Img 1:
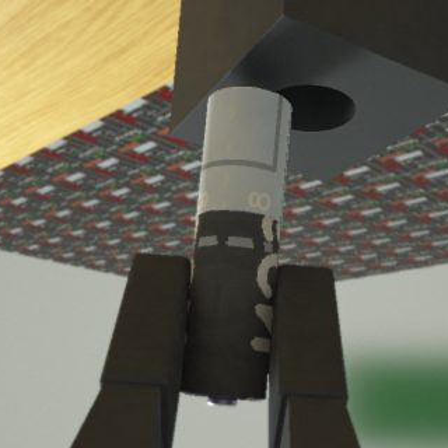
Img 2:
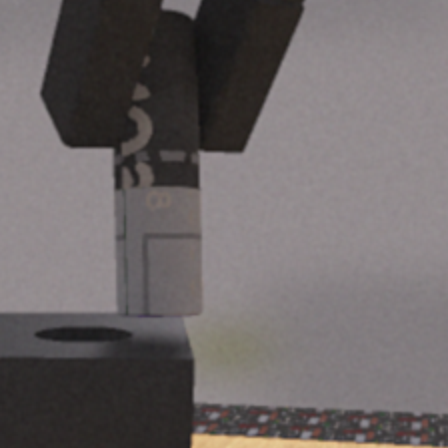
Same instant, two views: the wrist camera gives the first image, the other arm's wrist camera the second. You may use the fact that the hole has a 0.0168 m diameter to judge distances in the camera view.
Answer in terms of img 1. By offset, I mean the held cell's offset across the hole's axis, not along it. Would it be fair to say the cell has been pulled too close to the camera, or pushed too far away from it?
pulled

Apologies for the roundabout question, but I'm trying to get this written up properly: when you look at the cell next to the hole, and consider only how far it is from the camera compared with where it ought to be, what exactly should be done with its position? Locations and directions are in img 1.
Move it farther from the camera

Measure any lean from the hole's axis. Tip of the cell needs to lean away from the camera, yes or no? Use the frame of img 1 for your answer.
Yes

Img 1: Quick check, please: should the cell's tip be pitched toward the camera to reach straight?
No

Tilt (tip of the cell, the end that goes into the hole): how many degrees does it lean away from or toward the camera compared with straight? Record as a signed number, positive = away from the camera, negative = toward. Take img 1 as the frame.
-6°

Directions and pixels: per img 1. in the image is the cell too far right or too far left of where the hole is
too far left

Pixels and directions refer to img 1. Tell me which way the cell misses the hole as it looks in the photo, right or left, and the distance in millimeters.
Left, 10 millimeters

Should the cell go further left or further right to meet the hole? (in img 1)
right
